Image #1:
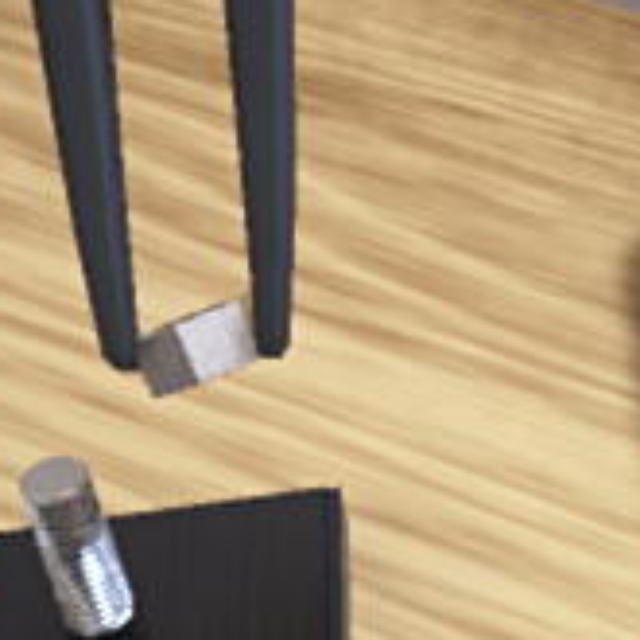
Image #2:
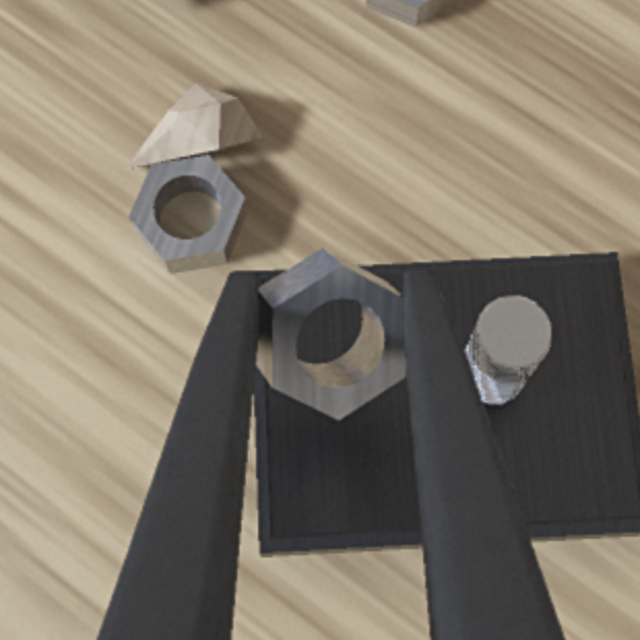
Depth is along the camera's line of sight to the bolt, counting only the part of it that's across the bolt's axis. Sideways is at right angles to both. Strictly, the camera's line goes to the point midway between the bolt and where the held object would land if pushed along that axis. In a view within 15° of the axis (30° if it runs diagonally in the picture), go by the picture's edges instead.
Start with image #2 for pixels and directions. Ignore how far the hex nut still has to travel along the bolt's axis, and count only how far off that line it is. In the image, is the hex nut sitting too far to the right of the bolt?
No
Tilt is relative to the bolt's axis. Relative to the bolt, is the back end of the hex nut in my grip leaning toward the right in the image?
Yes
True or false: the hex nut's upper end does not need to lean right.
true
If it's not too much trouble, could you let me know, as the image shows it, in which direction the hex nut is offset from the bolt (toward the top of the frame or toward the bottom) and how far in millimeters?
Toward the bottom of the frame, 2.0 mm
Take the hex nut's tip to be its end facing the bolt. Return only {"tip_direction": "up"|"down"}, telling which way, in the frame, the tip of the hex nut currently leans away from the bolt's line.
{"tip_direction": "up"}
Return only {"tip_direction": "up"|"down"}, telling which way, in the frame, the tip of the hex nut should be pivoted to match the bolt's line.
{"tip_direction": "down"}
